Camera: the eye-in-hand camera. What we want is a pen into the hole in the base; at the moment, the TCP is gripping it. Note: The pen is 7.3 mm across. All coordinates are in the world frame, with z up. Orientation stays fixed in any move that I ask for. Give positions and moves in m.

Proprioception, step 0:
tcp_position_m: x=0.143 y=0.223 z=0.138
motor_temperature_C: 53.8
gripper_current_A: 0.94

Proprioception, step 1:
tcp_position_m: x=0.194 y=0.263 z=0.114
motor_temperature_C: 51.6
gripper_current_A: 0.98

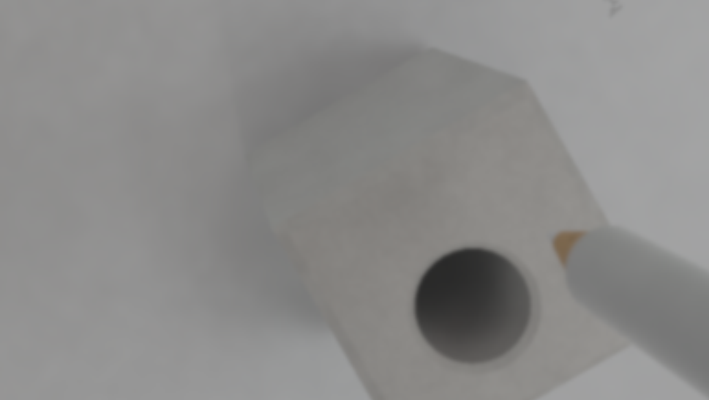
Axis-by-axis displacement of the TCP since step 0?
x=0.051 y=0.040 z=-0.024
